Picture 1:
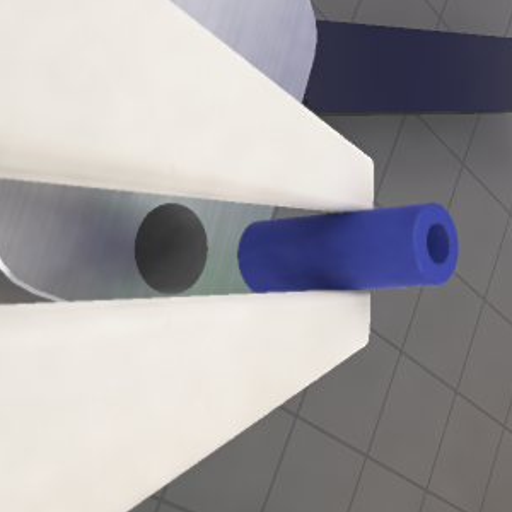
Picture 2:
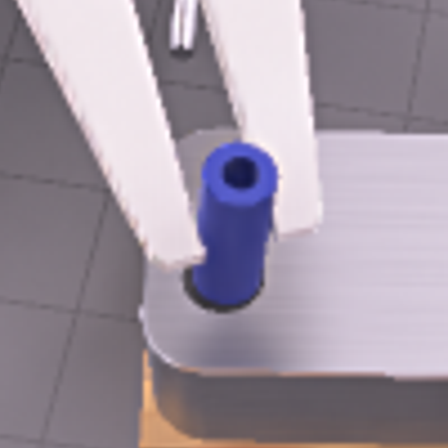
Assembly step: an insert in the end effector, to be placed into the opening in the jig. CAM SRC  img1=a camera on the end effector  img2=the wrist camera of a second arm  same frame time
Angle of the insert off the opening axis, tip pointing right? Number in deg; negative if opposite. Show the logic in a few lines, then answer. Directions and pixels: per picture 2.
Tip at [226, 273]
20 mm back along its center line: [236, 203]
If it were straight, that would be at [221, 197]
The difference has a component of 14.9 px right
At about 7.52 px/mm, that's 14.9 / 7.52 = 2.0 mm
Its back end leans asin(2.0 / 20) = 6° that way, so its tip points left
=> -6
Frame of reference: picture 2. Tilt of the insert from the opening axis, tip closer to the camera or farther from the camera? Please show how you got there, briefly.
If it were straight, the insert would be seen about 31° from end-on
It's seen about 28° from end-on
Its back end leans 31 - 28 = 3° closer to the camera, so its tip points farther from the camera
=> Farther
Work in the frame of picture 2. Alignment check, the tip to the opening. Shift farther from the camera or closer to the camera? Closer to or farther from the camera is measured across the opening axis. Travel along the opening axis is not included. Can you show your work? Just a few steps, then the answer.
Picture 2: tip at [226, 273], opening at [223, 276]
Picture 1: tip at [263, 257], opening at [172, 248]
Let g be the gap along the axis, d the offset away from picture 2's camera, and s the offset to the right in picture 2
s ≈ 0.5 mm
In picture 2 it looks 0.4 mm out along the axis: 0.51 g + 0.86 d = 0.4
In picture 1 it looks 11.8 mm out along the axis: 0.64 g - 0.75 d + 0.16 s = 11.8
Solving: g = 11.1 mm, d = -6.1 mm
=> Farther
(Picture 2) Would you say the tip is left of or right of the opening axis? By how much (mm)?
0.5 mm right
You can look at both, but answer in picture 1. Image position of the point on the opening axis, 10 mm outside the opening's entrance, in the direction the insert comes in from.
[223, 250]
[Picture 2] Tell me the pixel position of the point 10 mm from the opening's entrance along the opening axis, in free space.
[221, 242]
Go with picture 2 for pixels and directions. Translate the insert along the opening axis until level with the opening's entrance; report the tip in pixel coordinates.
[229, 311]
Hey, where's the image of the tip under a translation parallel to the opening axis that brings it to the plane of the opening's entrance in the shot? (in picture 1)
[206, 255]
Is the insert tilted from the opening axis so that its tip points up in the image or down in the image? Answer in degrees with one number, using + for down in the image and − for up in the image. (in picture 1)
5
